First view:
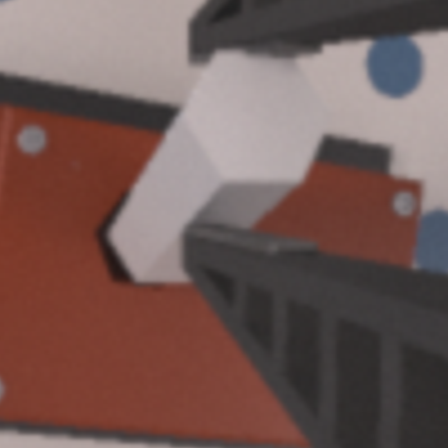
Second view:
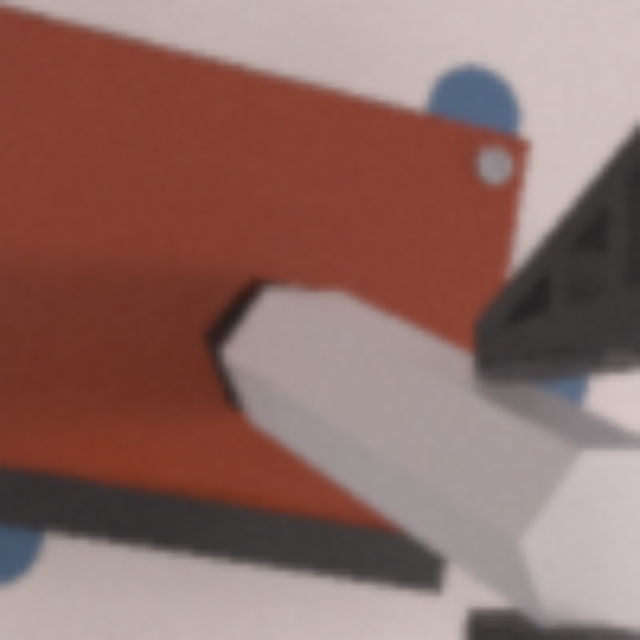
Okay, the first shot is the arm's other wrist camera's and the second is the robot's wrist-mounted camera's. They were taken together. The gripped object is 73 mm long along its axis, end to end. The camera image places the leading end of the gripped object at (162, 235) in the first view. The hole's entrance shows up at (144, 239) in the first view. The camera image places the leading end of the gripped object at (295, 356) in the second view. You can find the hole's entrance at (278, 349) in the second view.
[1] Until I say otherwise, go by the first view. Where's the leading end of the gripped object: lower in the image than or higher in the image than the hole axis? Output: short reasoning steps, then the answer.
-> Tip at (162, 235), hole at (144, 239)
Gap along the axis ≈ 9.3 mm
Pushed straight in, it lands at (145, 231)
Its miss has a component of 8.0 px up in the image
Scale that way ≈ 5.31 px/mm
Offset = 8.0 / 5.31 = 1.5 mm
Final answer: higher

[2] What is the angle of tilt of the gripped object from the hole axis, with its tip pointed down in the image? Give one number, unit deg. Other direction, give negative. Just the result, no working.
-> 14

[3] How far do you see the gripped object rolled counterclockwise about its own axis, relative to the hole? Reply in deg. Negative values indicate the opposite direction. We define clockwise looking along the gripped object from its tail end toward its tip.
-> 8

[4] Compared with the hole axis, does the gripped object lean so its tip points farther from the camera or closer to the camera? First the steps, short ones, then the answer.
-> Tip at (162, 235)
50 mm back along its center line: (219, 163)
If it were straight, that would be at (277, 263)
The difference has a component of 71.8 px closer to the camera
At about 6.38 px/mm, that's 71.8 / 6.38 = 11.3 mm
Its tail end leans asin(11.3 / 50) = 13° that way, so its tip points farther from the camera
Final answer: farther
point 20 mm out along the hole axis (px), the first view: (181, 249)
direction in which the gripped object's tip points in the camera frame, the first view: [-0.18, 0.32, 0.93]
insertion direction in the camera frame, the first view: [-0.34, 0.03, 0.94]
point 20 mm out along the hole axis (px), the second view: (320, 338)
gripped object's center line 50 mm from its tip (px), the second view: (489, 469)
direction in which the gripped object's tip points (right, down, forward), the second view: [-0.47, -0.26, 0.84]
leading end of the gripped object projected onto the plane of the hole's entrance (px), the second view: (277, 361)
